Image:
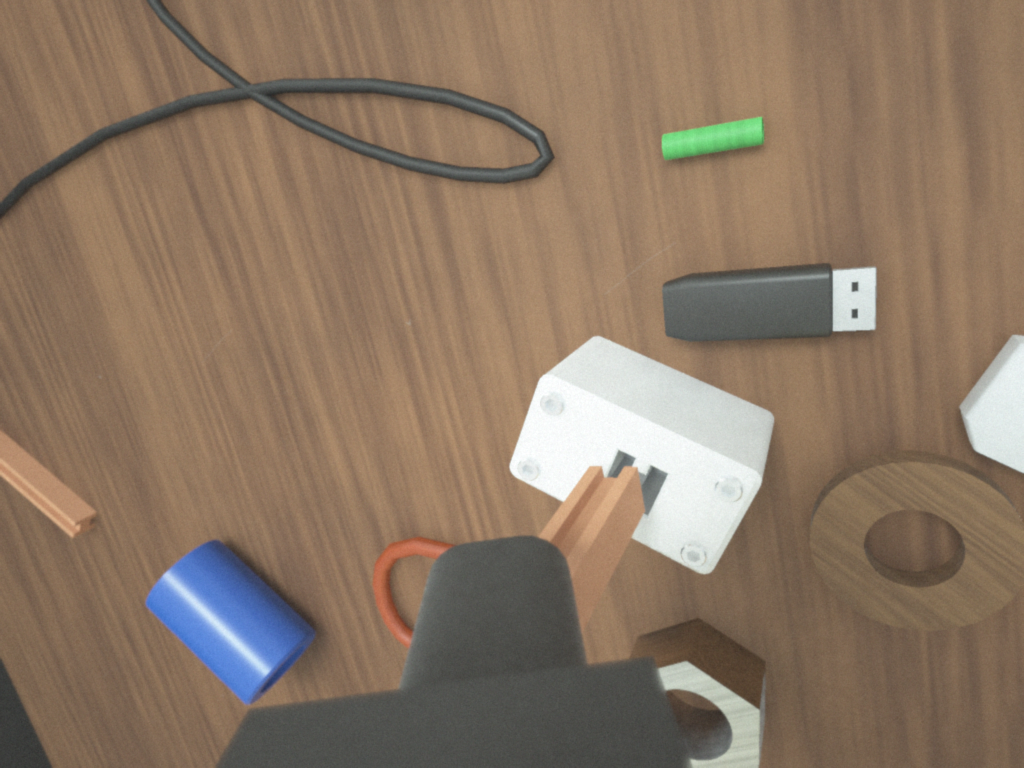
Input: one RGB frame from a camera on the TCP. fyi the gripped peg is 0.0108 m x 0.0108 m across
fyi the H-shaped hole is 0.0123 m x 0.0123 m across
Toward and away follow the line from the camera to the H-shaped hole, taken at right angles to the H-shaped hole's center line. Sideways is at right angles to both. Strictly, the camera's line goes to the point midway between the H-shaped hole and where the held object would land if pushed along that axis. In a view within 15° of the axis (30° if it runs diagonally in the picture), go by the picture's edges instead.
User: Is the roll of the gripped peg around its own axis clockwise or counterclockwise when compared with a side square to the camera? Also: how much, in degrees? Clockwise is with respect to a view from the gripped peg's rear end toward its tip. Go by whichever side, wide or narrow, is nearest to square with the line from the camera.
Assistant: 35 deg counterclockwise
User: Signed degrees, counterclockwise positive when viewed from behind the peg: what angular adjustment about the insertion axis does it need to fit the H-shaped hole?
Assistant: -29
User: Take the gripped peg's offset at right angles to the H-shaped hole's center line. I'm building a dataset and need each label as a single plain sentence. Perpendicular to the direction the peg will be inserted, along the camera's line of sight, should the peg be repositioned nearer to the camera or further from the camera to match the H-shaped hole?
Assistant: It should be repositioned further from the camera.
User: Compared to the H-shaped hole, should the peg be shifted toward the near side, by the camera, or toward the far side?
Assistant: Toward the far side, 3.0 mm.
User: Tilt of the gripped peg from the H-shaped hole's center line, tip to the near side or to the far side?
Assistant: near side
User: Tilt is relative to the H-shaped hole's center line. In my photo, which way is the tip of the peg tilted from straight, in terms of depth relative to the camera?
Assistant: Toward the camera
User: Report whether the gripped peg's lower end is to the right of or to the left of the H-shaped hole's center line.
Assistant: left
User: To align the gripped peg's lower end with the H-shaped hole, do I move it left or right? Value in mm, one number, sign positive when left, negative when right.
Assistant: -2.4
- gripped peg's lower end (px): (617, 488)
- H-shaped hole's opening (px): (632, 483)
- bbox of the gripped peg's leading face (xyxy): [590, 465, 644, 510]
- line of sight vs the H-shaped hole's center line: 30 deg
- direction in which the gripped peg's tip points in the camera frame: [0.44, -0.39, 0.81]
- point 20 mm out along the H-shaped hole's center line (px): (607, 525)
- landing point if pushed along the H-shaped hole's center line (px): (629, 468)
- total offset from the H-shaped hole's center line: 3.9 mm
